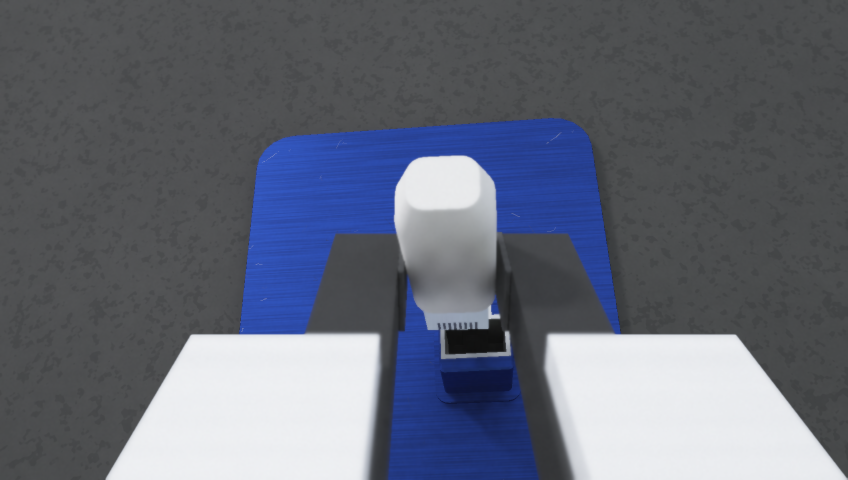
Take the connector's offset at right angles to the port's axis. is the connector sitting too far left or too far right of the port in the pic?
too far left
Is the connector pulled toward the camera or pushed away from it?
pushed
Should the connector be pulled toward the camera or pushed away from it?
pulled
